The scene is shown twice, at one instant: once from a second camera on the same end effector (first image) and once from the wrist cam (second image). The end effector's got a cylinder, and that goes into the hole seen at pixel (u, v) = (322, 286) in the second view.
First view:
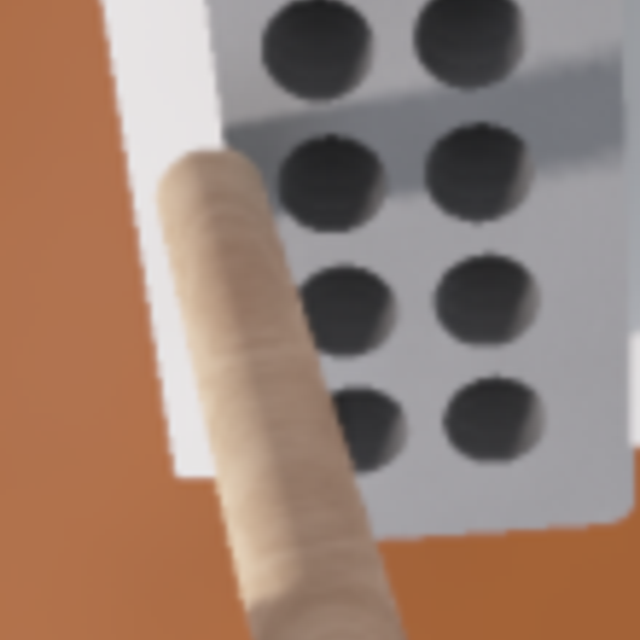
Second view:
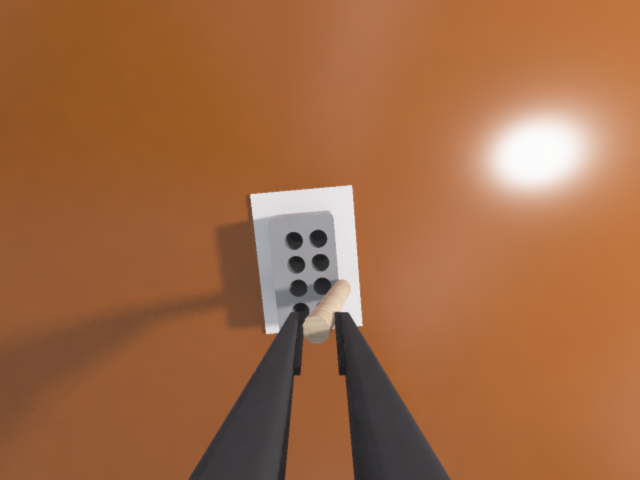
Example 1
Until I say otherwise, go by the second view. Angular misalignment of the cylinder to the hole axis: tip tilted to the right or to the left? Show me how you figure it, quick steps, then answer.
Tip at (342, 288)
50 mm back along its center line: (329, 308)
If it were straight, that would be at (348, 316)
The difference has a component of 18.3 px to the left
At about 2.01 px/mm, that's 18.3 / 2.01 = 9.1 mm
Its rear end leans asin(9.1 / 50) = 10° that way, so its tip points to the right
Final answer: right
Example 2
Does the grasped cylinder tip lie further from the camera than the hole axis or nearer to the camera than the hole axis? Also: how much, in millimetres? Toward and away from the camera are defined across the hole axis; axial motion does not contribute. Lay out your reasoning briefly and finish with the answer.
The second view: tip at (342, 288), hole at (322, 286)
The first view: tip at (209, 194), hole at (332, 185)
Let g be the gap along the axis, d the offset away from the second view's camera, and s the offset to the right in the second view
s ≈ 12.6 mm
In the second view it looks 1.6 mm out along the axis: 0.27 g + 0.96 d - 0.1 s = 1.6
In the first view it looks 1.2 mm out along the axis: 0.45 g - 0.88 d + 0.14 s = 1.2
Solving: g = 3.0 mm, d = 2.1 mm
Final answer: 2.1 mm further
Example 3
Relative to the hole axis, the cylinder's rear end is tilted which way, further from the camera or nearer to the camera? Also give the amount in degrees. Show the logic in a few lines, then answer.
Tip at (342, 288)
50 mm back along its center line: (329, 308)
If it were straight, that would be at (348, 316)
The difference has a component of 9.1 px nearer to the camera
At about 1.93 px/mm, that's 9.1 / 1.93 = 4.7 mm
Its rear end leans asin(4.7 / 50) = 5° that way, so its tip points further from the camera
Final answer: 5° nearer
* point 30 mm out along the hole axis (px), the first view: (329, 329)
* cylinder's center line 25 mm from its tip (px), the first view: (245, 328)
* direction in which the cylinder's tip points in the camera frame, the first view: [-0.19, -0.52, 0.83]
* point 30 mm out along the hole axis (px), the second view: (322, 300)
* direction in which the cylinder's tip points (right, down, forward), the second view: [0.19, -0.07, 0.98]
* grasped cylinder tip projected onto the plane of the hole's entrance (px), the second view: (342, 286)
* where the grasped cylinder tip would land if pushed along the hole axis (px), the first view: (211, 181)
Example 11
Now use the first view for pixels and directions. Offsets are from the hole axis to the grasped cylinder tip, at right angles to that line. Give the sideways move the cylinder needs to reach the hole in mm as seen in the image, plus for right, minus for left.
+12.8 mm
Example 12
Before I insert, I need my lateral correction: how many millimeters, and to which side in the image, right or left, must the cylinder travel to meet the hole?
12.8 mm, right
